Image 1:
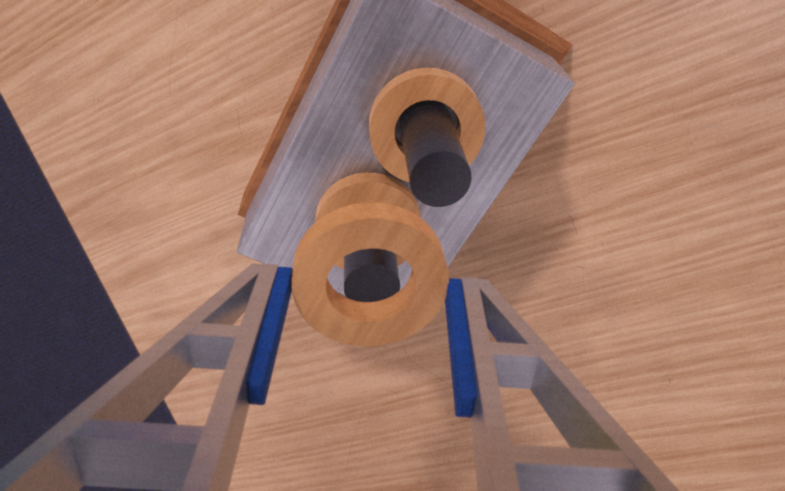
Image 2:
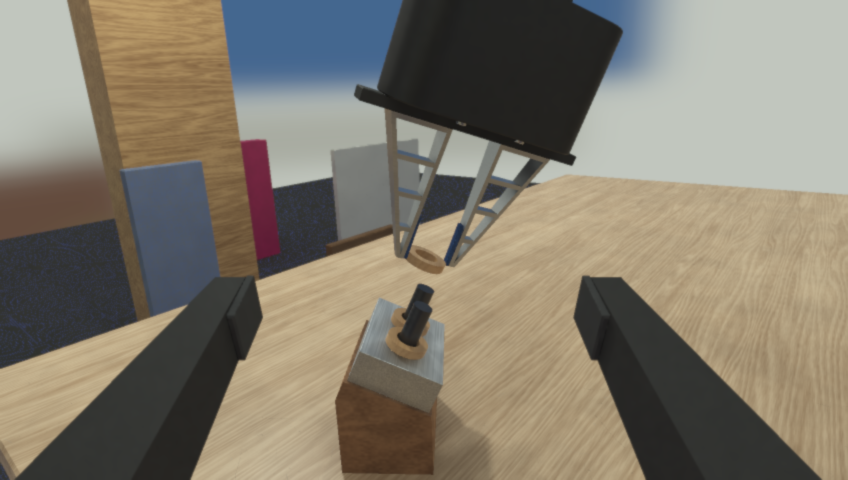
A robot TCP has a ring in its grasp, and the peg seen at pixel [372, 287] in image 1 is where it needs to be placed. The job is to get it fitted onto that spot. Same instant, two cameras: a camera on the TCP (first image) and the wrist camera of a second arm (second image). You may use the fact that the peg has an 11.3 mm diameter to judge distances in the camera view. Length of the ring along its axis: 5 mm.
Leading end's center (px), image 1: [369, 267]
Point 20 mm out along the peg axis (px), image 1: [376, 355]
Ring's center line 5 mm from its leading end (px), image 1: [371, 285]
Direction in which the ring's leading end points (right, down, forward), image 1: [-0.10, -0.54, 0.84]
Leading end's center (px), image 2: [422, 263]
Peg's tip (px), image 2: [423, 306]
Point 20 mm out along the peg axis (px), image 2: [437, 275]
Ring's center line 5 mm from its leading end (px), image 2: [426, 255]
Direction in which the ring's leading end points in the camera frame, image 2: [-0.41, 0.87, 0.28]
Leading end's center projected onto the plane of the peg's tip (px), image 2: [410, 290]
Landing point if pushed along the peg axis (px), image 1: [366, 212]

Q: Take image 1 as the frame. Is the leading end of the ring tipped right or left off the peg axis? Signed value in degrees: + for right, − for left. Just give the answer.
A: -2

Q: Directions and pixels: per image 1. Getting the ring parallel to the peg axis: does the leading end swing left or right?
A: Right

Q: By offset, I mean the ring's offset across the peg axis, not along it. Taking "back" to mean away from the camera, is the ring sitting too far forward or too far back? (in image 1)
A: too far forward

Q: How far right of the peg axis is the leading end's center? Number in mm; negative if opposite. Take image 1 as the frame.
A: -0.3

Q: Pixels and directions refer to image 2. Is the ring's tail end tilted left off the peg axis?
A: No

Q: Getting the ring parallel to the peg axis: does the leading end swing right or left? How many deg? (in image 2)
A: Right, 2°
